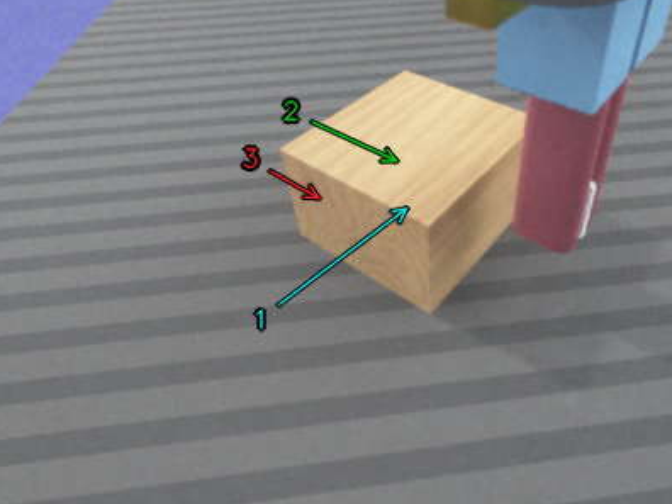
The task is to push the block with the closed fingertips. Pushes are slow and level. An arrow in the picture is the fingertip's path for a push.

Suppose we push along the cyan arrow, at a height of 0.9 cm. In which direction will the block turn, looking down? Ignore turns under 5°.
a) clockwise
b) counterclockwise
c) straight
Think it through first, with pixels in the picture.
The push goes from (278, 305) to (406, 208).
In the picture, it goes mostly right.
The center of mass is at (416, 178). Projected to the push's height, it's at (417, 200).
The push's line passes through the center of mass.
Pushing right, through the center of mass, slides it with almost no turn.
Answer: c
